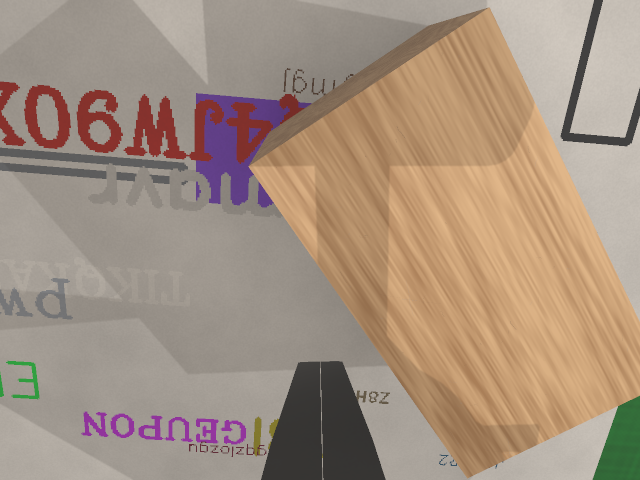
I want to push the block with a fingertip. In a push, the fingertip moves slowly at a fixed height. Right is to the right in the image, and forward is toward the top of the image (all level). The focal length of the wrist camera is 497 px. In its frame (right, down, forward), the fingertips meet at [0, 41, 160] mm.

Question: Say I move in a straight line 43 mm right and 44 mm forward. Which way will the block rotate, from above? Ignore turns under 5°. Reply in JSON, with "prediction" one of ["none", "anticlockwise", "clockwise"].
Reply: {"prediction": "none"}
